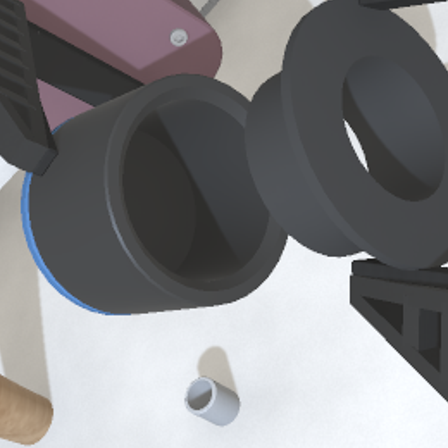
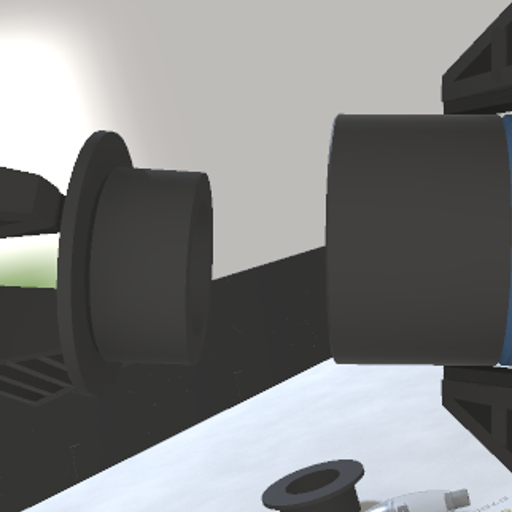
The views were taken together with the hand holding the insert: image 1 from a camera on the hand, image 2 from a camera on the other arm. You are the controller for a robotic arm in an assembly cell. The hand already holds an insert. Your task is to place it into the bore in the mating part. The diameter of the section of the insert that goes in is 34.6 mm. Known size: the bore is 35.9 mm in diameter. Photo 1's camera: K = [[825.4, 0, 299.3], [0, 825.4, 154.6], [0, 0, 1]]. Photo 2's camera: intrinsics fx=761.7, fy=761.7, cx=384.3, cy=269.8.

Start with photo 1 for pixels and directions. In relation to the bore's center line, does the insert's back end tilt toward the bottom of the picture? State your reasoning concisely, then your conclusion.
Leading end at (320, 161)
10 mm back along its center line: (361, 143)
If it were straight, that would be at (362, 150)
The difference has a component of 7.7 px toward the top of the picture
At about 5.92 px/mm, that's 7.7 / 5.92 = 1.3 mm
Its back end leans asin(1.3 / 10) = 7° that way, so its leading end points toward the bottom of the picture
=> No

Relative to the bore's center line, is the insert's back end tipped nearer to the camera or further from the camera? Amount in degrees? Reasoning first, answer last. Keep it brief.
Leading end at (320, 161)
10 mm back along its center line: (361, 143)
If it were straight, that would be at (362, 150)
The difference has a component of 1.3 px further from the camera
At about 3.77 px/mm, that's 1.3 / 3.77 = 0.3 mm
Its back end leans asin(0.3 / 10) = 2° that way, so its leading end points nearer to the camera
=> Further, 2°

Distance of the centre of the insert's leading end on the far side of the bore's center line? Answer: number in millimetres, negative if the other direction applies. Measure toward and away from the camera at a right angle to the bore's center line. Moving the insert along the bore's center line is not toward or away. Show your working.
Photo 1: leading end at (320, 161), bore at (208, 186)
Photo 2: leading end at (201, 268), bore at (337, 240)
Let g be the gap along the axis, d the offset away from photo 1's camera, and s the offset downward in photo 1
s ≈ 0.8 mm
In photo 1 it looks 20.2 mm out along the axis: 0.64 g + 0.77 d = 20.2
In photo 2 it looks 24.6 mm out along the axis: 1.0 g + 0.05 d - 0.07 s = 24.6
Solving: g = 24.4 mm, d = 6.0 mm
=> 6.0
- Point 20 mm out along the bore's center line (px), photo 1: (278, 167)
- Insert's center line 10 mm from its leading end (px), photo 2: (144, 265)
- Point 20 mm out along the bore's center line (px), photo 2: (229, 239)
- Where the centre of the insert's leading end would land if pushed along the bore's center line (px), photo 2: (336, 269)
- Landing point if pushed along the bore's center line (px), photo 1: (232, 184)
